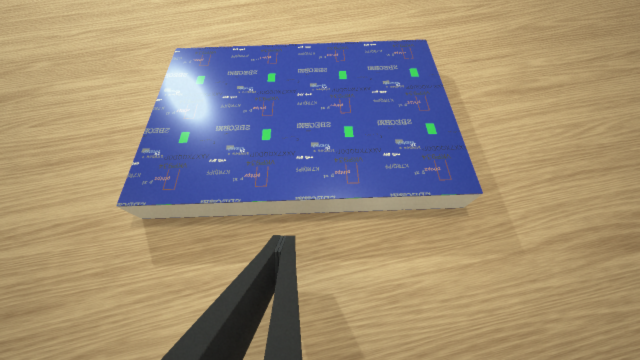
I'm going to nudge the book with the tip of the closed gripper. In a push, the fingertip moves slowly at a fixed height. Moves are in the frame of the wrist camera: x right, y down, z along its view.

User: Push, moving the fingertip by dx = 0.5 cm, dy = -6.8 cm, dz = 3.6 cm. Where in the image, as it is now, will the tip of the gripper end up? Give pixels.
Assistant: (299, 142)

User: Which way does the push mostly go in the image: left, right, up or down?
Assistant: up

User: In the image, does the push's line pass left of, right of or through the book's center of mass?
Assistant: Through it

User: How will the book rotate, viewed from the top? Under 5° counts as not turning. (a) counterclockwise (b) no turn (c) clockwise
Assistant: b

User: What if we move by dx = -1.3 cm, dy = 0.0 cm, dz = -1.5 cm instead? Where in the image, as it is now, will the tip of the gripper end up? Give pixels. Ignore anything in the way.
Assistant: (254, 261)

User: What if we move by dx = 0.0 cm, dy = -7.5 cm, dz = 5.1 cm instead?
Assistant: (294, 136)
